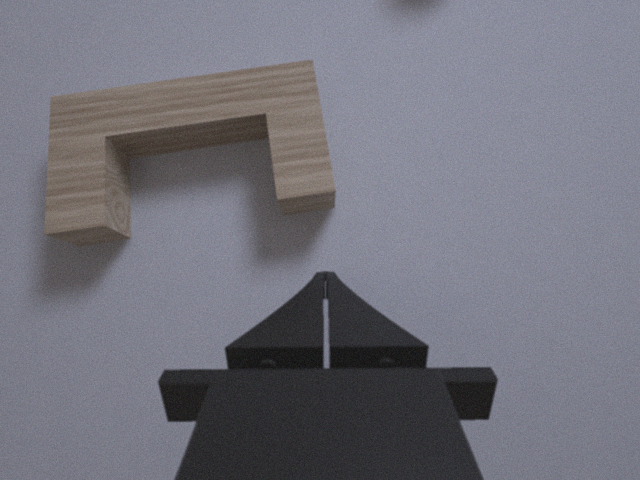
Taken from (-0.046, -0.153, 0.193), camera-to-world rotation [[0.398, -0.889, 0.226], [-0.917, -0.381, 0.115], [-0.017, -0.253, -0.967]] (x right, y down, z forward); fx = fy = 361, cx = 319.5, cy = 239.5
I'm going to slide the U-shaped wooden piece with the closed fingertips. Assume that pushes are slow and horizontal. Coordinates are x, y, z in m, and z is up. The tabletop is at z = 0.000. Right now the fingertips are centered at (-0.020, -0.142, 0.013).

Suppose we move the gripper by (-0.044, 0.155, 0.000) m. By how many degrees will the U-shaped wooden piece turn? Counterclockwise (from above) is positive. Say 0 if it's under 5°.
0
